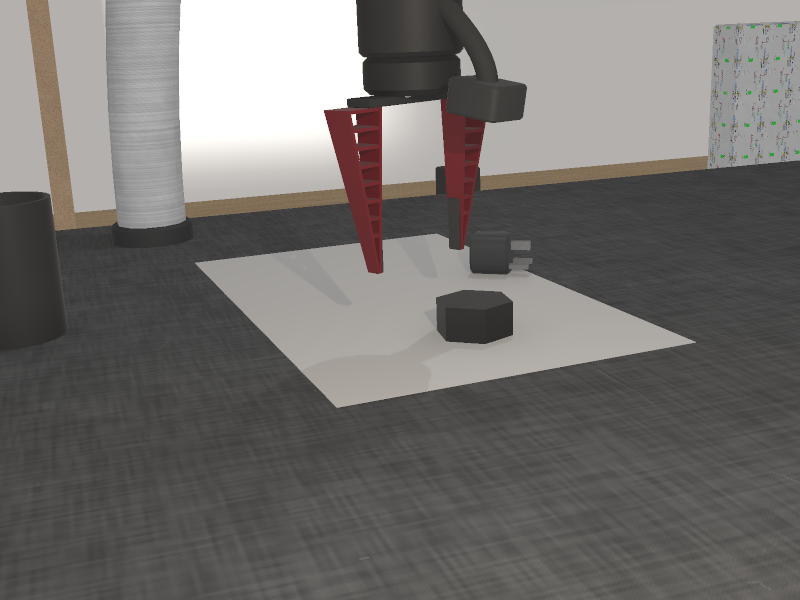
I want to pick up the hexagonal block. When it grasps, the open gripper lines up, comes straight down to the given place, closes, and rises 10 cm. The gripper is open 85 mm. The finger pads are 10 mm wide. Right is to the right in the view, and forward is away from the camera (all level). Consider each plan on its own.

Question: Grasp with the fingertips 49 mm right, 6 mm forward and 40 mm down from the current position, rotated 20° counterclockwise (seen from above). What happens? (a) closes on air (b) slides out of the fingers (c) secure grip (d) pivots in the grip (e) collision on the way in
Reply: e

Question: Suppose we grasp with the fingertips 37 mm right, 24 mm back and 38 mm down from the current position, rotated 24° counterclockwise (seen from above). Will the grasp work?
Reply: Yes.

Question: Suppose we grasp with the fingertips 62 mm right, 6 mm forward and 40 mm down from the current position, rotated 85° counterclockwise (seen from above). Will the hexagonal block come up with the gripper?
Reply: No.

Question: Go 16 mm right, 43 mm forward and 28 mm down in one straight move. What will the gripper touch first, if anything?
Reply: Nothing

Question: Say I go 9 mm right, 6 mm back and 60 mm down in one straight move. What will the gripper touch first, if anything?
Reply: The table

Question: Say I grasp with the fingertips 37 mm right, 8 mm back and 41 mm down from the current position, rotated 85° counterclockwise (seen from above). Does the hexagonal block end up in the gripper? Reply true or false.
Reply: true

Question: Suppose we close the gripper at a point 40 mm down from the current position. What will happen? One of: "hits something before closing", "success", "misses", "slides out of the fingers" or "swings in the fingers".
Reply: misses

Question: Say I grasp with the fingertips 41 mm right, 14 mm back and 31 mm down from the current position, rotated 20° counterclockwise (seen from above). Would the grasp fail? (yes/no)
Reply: no

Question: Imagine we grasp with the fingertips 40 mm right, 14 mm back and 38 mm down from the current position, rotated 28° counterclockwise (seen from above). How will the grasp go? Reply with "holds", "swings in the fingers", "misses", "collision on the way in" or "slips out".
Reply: holds

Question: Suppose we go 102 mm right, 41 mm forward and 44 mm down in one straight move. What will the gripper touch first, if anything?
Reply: The hexagonal block

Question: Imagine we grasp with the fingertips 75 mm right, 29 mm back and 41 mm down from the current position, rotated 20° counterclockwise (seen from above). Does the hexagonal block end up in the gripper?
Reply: No

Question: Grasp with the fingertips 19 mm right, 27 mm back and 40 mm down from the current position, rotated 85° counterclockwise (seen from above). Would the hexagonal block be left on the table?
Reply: Yes

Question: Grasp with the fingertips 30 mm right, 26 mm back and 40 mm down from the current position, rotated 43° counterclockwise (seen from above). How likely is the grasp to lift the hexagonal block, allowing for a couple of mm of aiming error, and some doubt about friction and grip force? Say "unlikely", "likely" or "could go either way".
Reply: could go either way
